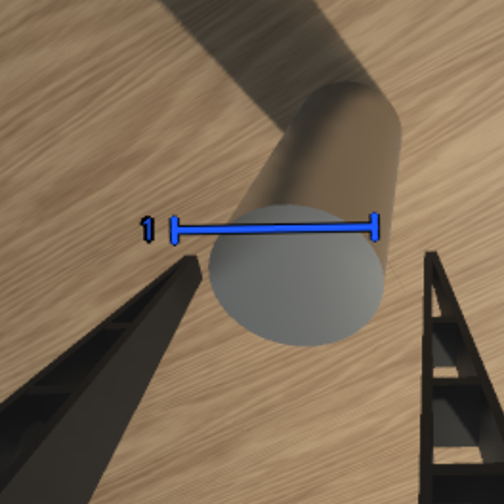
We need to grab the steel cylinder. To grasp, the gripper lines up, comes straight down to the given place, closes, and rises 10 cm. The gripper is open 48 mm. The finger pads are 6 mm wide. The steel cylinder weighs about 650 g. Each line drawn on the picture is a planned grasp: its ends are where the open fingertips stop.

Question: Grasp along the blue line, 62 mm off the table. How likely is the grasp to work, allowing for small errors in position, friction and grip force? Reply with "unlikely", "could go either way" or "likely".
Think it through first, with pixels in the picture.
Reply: Open fingertips: [174, 230] and [374, 226]
Way in: a finger hits the steel cylinder at [366, 291].
Answer: unlikely
